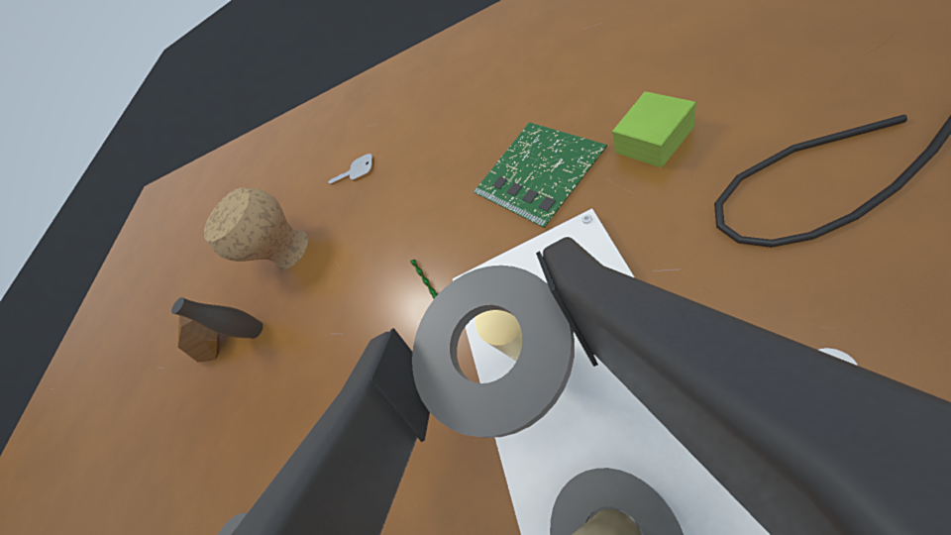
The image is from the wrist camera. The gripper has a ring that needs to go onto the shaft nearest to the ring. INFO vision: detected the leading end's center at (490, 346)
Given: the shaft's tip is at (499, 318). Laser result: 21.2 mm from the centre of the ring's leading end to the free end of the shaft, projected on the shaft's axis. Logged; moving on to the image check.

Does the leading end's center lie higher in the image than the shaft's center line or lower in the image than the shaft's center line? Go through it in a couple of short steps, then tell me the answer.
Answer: Leading end at (490, 346), shaft at (499, 318)
Gap along the axis ≈ 21.2 mm
Pushed straight on, it lands at (515, 361)
Its miss has a component of 45.0 px toward the bottom of the picture
Scale that way ≈ 2.76 px/mm
Offset = 45.0 / 2.76 = 16.3 mm
Answer: lower

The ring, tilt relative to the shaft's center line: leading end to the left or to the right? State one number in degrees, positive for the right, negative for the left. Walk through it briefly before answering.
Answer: Leading end at (490, 346)
10 mm back along its center line: (476, 336)
If it were straight, that would be at (476, 337)
The difference has a component of 0.2 px to the left
At about 3.36 px/mm, that's 0.2 / 3.36 = 0.1 mm
Its back end leans asin(0.1 / 10) = 1° that way, so its leading end points to the right
Answer: 1

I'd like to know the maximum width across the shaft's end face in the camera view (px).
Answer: 54 px

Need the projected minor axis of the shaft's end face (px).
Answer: 48 px

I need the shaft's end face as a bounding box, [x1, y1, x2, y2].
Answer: [475, 293, 525, 345]

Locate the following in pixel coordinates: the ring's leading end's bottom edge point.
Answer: (491, 437)

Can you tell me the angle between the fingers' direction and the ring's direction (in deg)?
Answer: 55°

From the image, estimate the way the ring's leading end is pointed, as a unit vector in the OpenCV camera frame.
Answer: [0.43, 0.44, 0.79]
